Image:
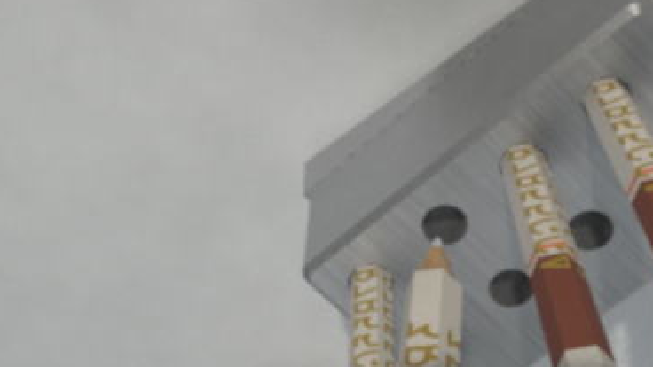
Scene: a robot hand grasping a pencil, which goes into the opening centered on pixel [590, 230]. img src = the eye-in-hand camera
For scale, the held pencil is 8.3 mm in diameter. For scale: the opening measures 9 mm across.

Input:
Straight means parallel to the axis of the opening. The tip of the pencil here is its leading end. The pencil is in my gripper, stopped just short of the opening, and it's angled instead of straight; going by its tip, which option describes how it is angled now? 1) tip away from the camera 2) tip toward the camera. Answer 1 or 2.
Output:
2
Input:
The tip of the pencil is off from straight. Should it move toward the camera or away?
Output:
away
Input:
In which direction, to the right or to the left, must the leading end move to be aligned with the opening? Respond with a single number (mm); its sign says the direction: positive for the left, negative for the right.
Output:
-25.4
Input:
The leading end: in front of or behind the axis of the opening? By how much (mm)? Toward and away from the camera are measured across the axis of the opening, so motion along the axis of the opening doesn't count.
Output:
In front, 26.2 mm
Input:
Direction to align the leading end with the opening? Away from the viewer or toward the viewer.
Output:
Away
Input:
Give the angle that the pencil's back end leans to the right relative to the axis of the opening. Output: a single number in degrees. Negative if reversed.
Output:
-7.5
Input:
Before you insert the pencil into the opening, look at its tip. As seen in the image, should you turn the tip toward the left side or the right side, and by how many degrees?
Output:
The left side, 7.5 degrees
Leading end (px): (437, 239)
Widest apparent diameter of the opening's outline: 48 px
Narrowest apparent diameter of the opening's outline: 40 px
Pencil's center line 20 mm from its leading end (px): (430, 330)
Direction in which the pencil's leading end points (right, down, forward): [0.16, -0.43, 0.89]
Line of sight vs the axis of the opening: 34.3°
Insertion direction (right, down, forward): [0.05, -0.35, 0.93]
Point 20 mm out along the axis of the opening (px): (614, 294)
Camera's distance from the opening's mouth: 20.2 cm
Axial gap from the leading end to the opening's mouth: 32.4 mm
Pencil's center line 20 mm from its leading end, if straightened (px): (447, 320)
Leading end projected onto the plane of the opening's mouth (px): (426, 143)
